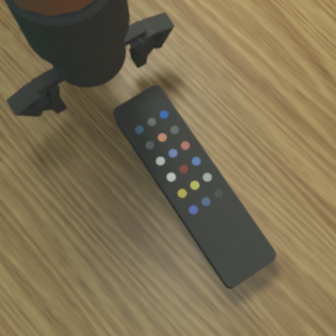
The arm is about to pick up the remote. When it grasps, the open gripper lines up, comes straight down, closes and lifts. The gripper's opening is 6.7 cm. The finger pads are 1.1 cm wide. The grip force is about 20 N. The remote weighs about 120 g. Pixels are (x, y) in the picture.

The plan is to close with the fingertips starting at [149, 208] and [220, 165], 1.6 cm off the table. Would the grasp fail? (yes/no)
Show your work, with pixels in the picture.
Way in: clear.
The fingers overlap it by 0.3 cm from their tips.
Width at the pads: 4.5 cm
Once gripped, the pads press on it head-on.
Weight: about 120 g
Center of mass: [191, 184], 0.2 cm horizontally from the middle of where it's gripped
The pads can hold that.
Answer: no
